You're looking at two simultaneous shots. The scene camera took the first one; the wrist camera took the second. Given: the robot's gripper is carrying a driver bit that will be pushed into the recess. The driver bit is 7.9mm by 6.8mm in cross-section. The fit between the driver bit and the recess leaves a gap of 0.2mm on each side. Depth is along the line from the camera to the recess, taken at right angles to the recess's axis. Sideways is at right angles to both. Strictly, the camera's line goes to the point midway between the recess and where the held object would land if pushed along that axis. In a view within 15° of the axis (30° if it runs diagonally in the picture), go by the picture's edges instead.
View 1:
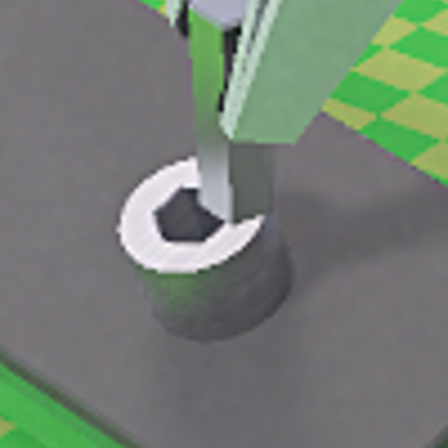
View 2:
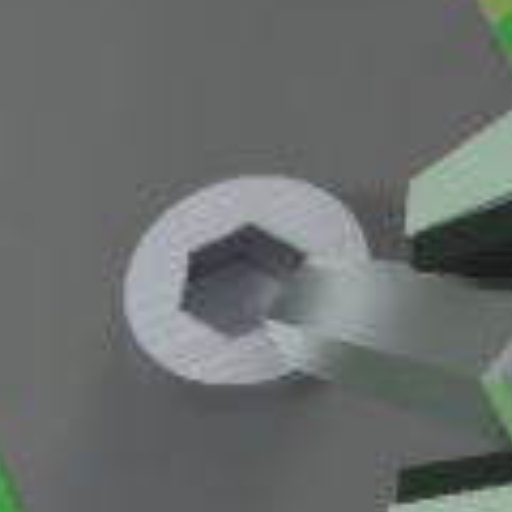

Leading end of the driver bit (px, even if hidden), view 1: (238, 193)
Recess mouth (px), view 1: (192, 214)
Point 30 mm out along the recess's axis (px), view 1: (107, 5)
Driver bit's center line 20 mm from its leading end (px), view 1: (233, 93)
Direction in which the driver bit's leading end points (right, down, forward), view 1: [0.07, 0.54, 0.84]
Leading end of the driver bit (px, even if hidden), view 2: (326, 313)
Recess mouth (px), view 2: (243, 280)
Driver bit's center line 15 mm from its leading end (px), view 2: (402, 331)
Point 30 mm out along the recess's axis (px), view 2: (306, 126)
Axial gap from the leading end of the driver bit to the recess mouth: 4 mm
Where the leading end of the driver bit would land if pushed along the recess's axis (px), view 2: (318, 326)
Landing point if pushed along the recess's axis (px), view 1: (248, 218)

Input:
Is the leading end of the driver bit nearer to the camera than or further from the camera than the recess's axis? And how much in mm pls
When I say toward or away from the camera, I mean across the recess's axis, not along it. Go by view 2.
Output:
2 mm nearer

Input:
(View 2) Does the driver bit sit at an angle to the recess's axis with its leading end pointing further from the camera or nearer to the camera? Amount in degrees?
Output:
15° further

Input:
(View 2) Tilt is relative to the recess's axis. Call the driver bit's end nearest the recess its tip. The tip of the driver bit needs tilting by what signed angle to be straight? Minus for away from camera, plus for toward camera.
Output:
+15°

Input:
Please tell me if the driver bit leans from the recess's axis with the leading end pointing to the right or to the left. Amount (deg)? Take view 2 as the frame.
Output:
14° left

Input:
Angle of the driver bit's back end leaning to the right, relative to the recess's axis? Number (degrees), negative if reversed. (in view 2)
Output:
14

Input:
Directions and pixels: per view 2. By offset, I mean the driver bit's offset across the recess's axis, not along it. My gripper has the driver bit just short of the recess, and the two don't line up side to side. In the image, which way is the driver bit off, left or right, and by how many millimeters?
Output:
Right, 6 mm

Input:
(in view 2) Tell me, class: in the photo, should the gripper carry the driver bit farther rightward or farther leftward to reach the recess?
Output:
It should carry it farther leftward.
